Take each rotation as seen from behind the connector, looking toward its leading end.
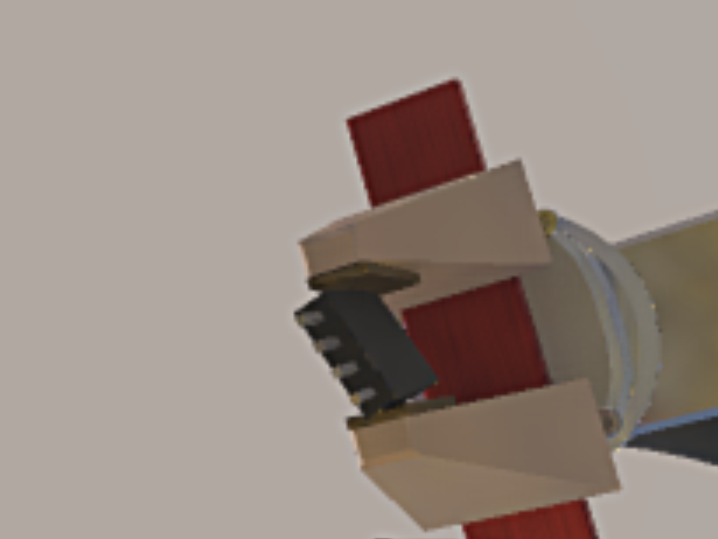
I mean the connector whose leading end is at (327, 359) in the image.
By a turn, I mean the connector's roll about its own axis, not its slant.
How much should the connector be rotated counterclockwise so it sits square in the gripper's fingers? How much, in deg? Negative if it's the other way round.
18
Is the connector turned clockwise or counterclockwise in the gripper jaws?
Clockwise
